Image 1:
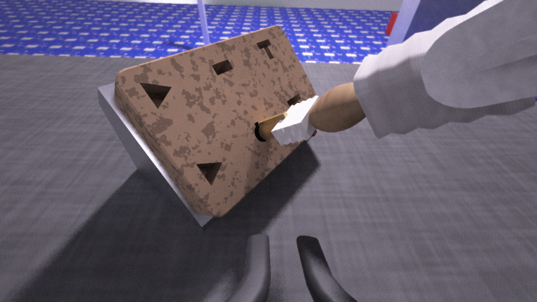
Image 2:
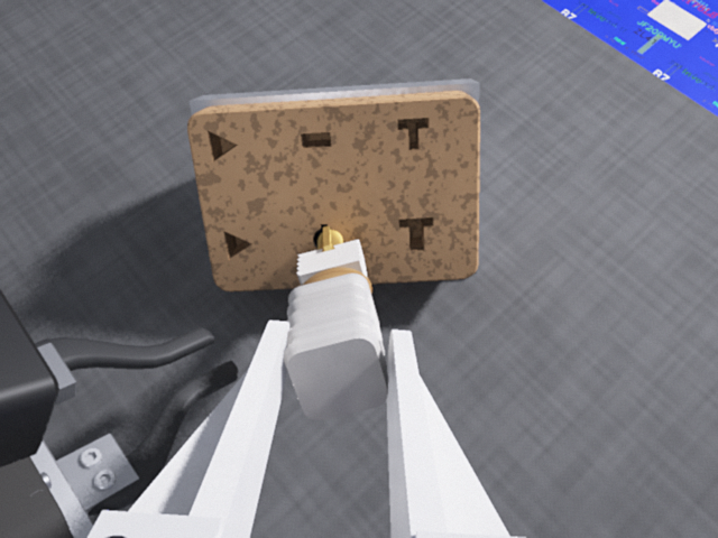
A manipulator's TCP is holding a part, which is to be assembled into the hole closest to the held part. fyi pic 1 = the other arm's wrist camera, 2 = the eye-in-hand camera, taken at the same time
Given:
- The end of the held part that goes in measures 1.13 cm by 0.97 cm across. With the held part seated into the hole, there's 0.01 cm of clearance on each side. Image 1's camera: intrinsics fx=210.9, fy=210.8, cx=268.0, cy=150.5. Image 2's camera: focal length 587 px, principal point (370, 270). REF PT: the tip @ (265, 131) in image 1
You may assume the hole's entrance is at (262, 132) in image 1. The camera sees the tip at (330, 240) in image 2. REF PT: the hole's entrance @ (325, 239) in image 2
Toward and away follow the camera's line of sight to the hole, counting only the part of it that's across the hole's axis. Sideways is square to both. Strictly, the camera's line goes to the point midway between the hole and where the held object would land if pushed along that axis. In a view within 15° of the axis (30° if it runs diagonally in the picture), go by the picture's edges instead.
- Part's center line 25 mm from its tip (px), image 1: (301, 120)
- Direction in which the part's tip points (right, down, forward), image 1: [-0.68, 0.15, 0.72]
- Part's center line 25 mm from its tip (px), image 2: (332, 268)
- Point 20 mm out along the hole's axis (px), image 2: (321, 258)
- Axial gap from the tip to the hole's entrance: 0.6 mm
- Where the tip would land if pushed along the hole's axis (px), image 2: (330, 240)
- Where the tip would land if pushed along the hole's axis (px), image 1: (264, 131)

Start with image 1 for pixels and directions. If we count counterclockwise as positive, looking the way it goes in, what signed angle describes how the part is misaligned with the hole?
10°

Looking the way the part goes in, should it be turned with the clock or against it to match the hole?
With it

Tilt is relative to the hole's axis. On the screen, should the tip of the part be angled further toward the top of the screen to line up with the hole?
No

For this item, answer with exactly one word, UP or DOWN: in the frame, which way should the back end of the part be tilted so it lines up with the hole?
UP

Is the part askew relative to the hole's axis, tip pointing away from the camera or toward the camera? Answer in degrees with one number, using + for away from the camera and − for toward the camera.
-5

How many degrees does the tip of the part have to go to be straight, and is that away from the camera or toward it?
5°, away from the camera
